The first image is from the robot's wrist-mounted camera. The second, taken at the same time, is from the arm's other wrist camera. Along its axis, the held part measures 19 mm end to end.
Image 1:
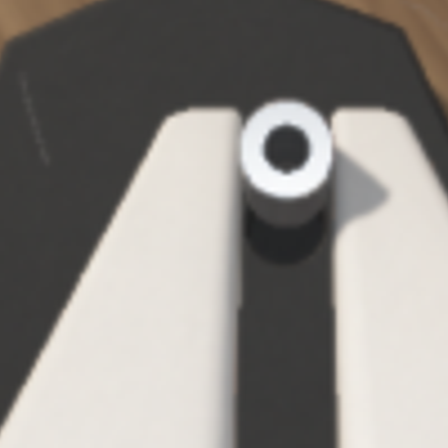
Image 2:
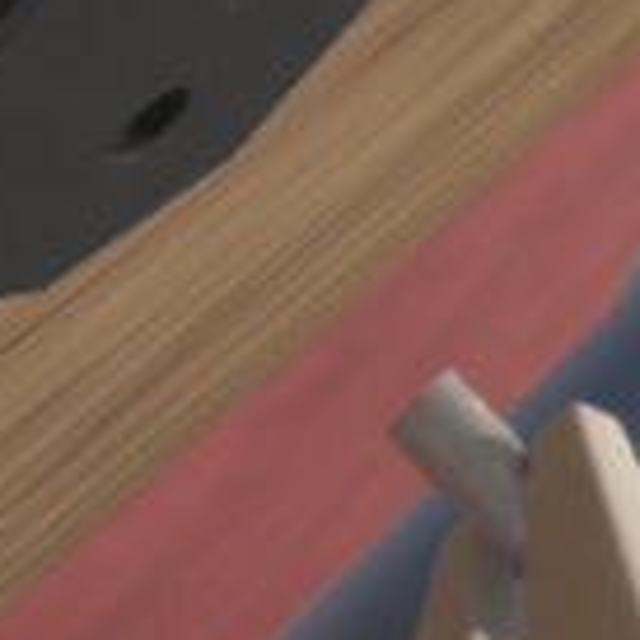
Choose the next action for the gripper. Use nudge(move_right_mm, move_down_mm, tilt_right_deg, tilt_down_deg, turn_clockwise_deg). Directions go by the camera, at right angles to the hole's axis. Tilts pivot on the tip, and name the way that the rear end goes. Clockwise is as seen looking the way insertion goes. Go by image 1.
nudge(0.0, 0.1, 0, 0, 0)
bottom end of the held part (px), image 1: (286, 183)
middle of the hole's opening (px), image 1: (286, 223)
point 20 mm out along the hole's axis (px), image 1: (286, 197)
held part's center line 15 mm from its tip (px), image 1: (286, 156)
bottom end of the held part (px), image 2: (418, 402)
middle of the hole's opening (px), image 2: (152, 125)
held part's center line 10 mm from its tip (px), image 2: (519, 509)
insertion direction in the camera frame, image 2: [-0.70, -0.68, 0.23]
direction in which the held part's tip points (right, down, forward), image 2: [-0.70, -0.68, 0.23]
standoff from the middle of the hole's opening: 27.8 mm
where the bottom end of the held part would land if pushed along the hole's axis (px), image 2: (153, 124)
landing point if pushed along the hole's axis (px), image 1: (286, 222)
